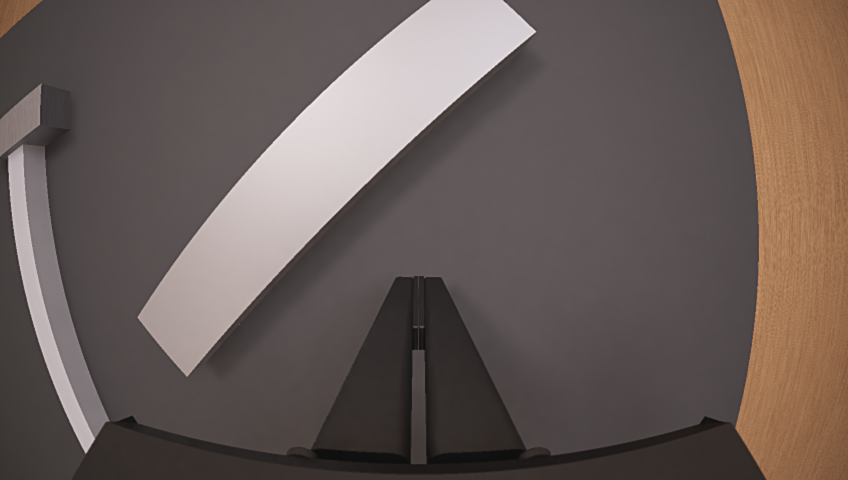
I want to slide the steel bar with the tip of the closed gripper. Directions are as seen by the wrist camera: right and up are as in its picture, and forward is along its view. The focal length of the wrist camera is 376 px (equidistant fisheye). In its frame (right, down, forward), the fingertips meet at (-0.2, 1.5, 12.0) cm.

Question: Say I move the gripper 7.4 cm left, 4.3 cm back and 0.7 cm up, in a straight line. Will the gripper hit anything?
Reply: No.

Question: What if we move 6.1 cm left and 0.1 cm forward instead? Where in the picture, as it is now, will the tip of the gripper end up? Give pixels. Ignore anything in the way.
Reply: (244, 282)

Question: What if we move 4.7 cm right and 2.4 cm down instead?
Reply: (555, 353)

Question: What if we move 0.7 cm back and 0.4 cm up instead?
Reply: (418, 276)

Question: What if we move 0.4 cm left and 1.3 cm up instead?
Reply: (405, 247)
